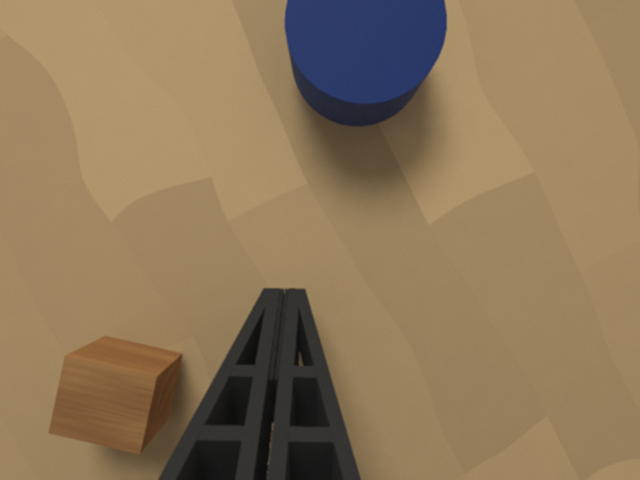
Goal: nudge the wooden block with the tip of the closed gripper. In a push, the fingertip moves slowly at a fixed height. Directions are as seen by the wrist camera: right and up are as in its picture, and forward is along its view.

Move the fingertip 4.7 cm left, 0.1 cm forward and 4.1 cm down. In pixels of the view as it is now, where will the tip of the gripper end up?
(120, 454)

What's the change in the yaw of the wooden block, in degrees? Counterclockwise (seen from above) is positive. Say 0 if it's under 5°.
-31

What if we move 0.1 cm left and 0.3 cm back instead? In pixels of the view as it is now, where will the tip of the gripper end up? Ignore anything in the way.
(280, 311)

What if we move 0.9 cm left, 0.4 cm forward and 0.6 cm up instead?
(256, 287)
